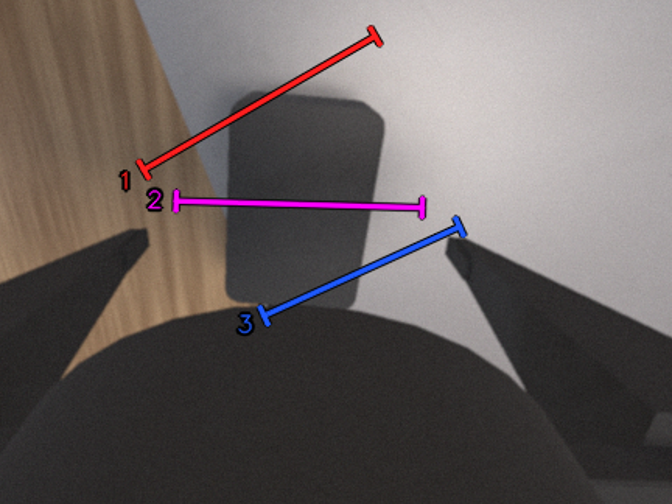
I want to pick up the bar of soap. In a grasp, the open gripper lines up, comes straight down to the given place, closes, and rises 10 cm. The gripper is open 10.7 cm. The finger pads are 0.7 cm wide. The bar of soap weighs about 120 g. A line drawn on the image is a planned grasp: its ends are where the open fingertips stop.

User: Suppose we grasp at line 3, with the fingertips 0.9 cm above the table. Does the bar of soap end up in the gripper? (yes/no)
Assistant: no
